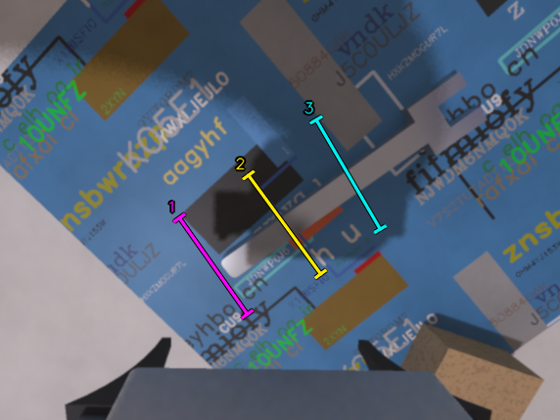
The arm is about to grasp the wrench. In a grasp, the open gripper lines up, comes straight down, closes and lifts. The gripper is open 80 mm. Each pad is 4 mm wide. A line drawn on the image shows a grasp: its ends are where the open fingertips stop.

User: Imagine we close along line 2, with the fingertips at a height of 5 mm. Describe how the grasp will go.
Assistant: It's held firmly, and lifts cleanly.
